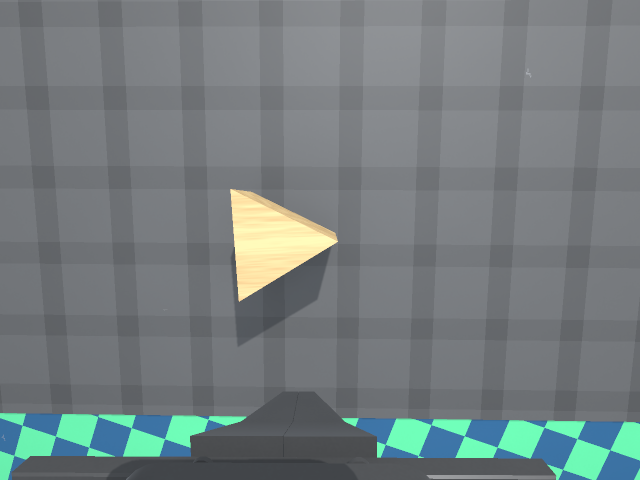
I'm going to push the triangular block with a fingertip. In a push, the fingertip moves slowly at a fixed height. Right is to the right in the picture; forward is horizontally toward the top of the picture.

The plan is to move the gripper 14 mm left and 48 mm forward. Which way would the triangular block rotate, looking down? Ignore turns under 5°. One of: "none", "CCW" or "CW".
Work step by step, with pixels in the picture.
The push goes from (298, 395) to (257, 265).
In the picture, it goes mostly up.
The center of mass is at (276, 239).
The push's line passes left of the center of mass.
Pushing up, left of the center of mass, turns it clockwise.
Answer: CW
